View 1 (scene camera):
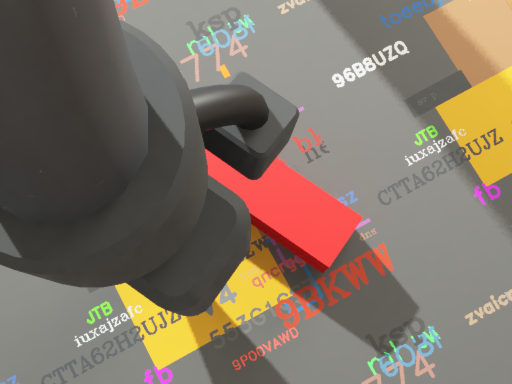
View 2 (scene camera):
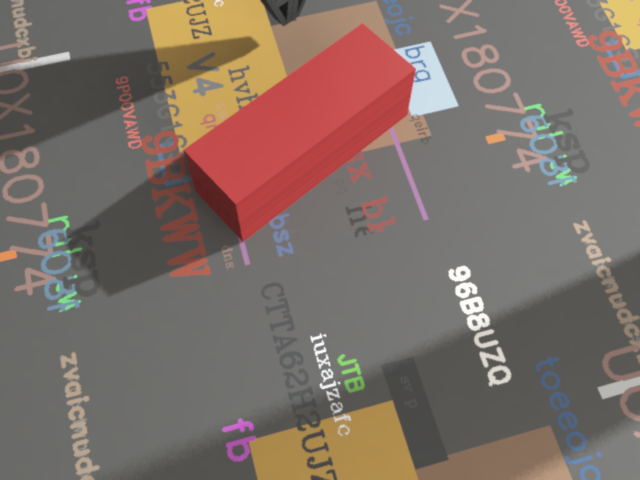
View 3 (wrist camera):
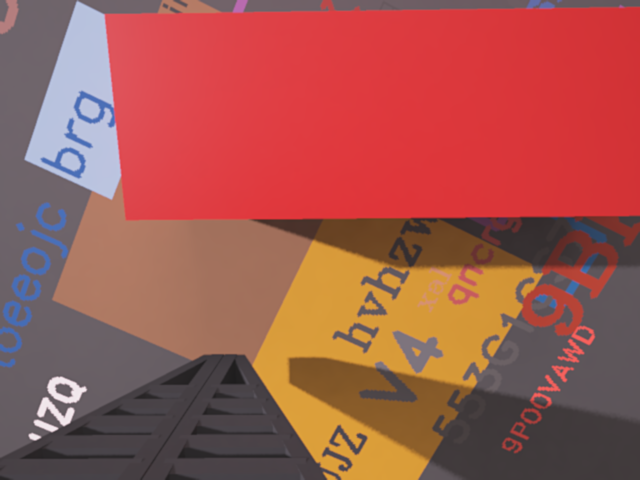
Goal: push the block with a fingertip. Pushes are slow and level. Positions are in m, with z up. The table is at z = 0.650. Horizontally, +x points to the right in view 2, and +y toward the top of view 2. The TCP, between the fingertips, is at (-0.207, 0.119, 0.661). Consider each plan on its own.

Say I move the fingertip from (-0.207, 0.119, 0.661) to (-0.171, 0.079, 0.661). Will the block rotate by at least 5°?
Yes

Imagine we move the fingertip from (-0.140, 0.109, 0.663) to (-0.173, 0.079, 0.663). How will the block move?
It slides along with almost no turn.

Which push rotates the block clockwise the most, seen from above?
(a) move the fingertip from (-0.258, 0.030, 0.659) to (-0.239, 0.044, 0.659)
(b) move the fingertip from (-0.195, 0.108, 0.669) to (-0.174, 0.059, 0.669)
(b)

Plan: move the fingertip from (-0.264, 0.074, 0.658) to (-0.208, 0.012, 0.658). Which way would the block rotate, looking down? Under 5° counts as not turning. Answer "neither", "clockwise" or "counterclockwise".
counterclockwise

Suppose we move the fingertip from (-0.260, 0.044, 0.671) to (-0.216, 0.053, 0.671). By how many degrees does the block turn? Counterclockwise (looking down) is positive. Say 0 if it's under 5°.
10

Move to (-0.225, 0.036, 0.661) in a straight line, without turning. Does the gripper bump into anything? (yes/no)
yes
